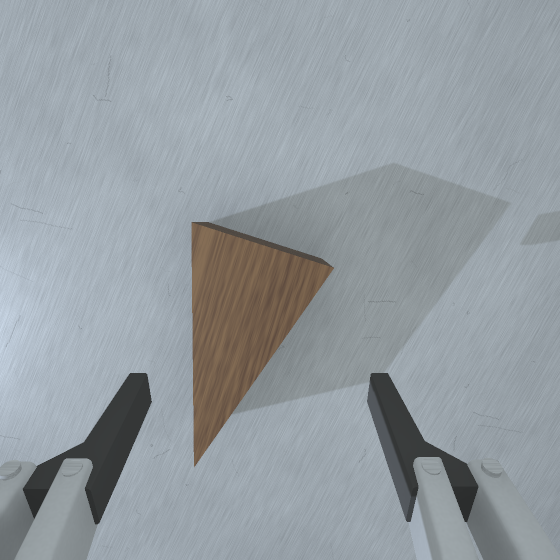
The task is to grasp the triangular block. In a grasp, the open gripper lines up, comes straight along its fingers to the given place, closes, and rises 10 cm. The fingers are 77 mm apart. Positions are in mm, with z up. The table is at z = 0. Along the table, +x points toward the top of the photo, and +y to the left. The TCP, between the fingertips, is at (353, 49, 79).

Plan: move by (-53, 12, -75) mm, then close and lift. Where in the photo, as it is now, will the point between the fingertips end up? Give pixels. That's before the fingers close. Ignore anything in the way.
(244, 419)

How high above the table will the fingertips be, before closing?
4 mm

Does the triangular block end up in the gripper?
Yes

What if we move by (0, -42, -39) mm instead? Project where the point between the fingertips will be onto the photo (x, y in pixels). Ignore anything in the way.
(354, 350)

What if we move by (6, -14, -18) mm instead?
(295, 353)
